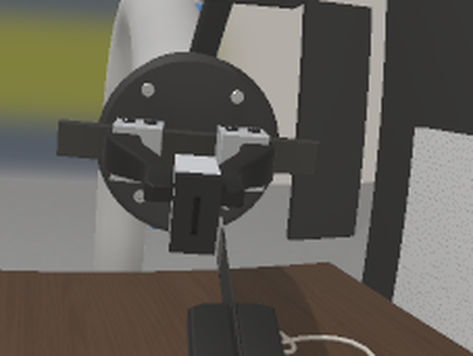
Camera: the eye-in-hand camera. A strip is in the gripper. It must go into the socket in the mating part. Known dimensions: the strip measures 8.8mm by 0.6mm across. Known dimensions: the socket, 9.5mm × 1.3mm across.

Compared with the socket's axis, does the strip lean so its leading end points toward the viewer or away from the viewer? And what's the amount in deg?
toward, 17°
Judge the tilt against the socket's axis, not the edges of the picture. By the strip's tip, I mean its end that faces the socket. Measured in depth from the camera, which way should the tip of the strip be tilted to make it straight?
Away from the camera
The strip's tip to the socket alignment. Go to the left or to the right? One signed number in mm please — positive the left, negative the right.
+4.6
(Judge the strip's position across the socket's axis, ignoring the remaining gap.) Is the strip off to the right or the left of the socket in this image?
The right
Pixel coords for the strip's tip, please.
[218, 233]
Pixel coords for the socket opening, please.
[195, 216]
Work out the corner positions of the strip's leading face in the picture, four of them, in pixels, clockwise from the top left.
[219, 216], [222, 216], [217, 248], [215, 248]
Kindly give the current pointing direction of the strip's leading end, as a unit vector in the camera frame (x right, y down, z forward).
[0.01, -0.37, 0.93]
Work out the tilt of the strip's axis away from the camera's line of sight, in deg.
37°
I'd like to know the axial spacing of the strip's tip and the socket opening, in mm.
12.4 mm
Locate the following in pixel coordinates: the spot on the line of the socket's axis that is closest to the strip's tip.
[197, 233]
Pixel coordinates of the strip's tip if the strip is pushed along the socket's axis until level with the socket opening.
[214, 216]
